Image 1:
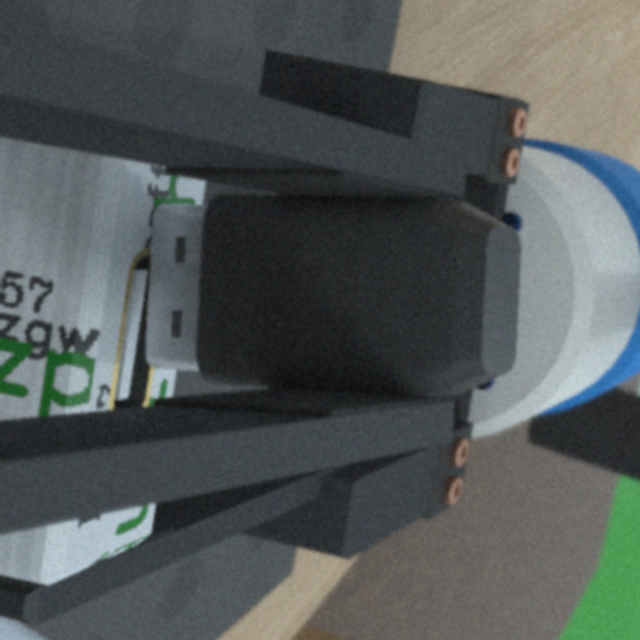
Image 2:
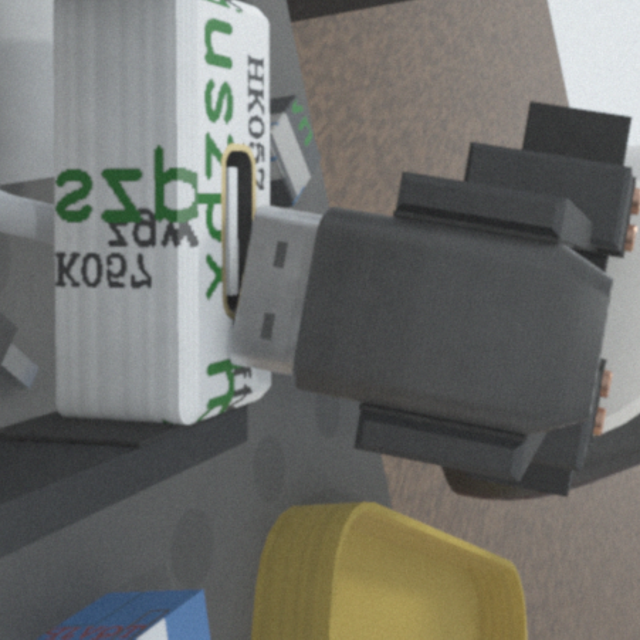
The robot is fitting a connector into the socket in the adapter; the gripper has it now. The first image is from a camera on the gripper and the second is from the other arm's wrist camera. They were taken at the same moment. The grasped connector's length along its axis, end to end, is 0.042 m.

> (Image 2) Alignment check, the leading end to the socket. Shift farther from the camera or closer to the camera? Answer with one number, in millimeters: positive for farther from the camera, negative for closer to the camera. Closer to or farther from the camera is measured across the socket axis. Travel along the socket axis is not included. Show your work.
Image 2: leading end at (250, 283), socket at (239, 231)
Image 1: leading end at (166, 286), socket at (139, 336)
Let g be the gap along the axis, d the offset away from image 2's camera, and s the offset downward in image 2
s ≈ 6.3 mm
In image 2 it looks 1.3 mm out along the axis: 0.86 g + 0.5 d - 0.01 s = 1.3
In image 1 it looks 1.2 mm out along the axis: 0.86 g - 0.5 d - 0.09 s = 1.2
Solving: g = 1.8 mm, d = -0.4 mm
Answer: 0.4
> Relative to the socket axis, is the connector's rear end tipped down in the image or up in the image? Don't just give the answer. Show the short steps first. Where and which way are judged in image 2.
Leading end at (250, 283)
30 mm back along its center line: (496, 328)
If it were straight, that would be at (491, 288)
The difference has a component of 41.9 px down in the image
At about 8.85 px/mm, that's 41.9 / 8.85 = 4.7 mm
Its rear end leans asin(4.7 / 30) = 9° that way, so its leading end points up in the image
Answer: down
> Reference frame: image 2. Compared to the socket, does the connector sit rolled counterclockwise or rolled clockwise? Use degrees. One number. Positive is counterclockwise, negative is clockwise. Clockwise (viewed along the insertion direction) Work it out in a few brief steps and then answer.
Across its leading end, its midline runs from (236, 363) to (264, 204)
Matched to the socket, that would run from (238, 362) to (262, 204)
So it's rolled about 4° clockwise
Answer: -4
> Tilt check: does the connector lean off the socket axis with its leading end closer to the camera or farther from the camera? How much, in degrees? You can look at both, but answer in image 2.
9° closer
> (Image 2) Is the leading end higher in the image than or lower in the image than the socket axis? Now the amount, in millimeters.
6.3 mm lower
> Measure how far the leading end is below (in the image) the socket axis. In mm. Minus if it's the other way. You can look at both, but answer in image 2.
6.3
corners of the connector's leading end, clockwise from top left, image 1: (152, 202), (188, 207), (180, 367), (143, 369)
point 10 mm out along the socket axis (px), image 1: (220, 353)
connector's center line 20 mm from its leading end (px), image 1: (319, 292)
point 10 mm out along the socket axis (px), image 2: (315, 231)
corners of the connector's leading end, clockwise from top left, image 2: (255, 203), (273, 206), (245, 361), (226, 365)
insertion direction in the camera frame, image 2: [-0.96, 0.00, 0.27]
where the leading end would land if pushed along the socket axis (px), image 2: (236, 283)
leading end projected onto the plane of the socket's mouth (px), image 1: (151, 283)
